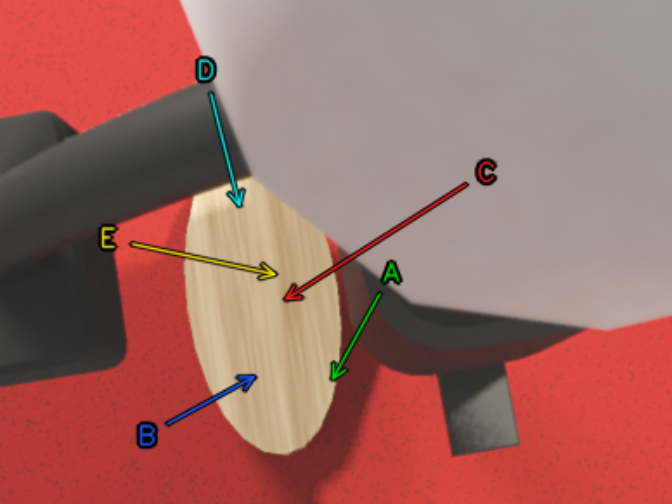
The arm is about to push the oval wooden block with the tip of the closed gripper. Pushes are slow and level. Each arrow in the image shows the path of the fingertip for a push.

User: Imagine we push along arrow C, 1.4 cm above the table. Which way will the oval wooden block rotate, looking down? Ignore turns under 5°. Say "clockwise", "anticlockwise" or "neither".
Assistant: neither
